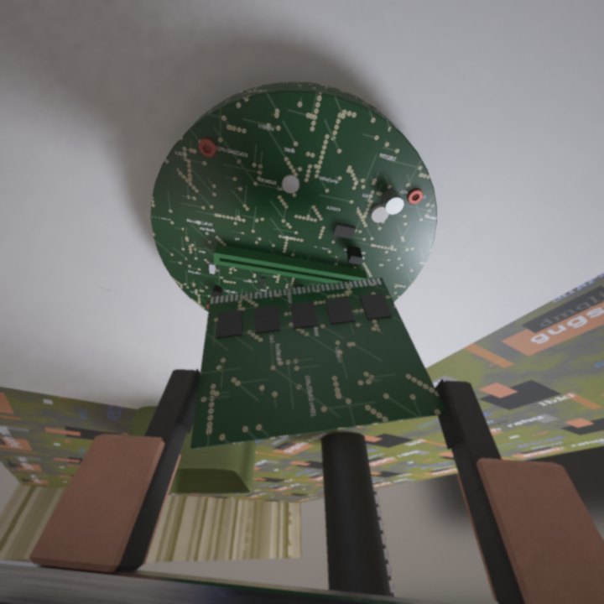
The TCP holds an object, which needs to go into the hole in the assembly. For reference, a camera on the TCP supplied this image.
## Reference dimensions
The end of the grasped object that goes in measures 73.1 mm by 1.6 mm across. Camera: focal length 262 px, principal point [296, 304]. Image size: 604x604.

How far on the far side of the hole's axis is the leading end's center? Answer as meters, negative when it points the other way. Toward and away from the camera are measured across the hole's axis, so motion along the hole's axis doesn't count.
-0.010
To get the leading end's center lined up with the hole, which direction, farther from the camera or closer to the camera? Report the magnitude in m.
0.010 m farther
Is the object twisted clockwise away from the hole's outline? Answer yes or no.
No
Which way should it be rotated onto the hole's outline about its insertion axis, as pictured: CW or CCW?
CW
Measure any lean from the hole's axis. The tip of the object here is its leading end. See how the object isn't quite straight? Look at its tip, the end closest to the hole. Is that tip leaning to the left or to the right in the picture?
Left
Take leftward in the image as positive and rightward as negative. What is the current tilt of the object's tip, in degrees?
7°
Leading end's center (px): [297, 288]
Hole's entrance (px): [293, 271]
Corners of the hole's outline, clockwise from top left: [221, 258], [360, 281], [358, 284], [221, 261]
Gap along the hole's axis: 0.022 m
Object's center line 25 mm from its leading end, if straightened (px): [297, 336]
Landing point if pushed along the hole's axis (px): [297, 256]
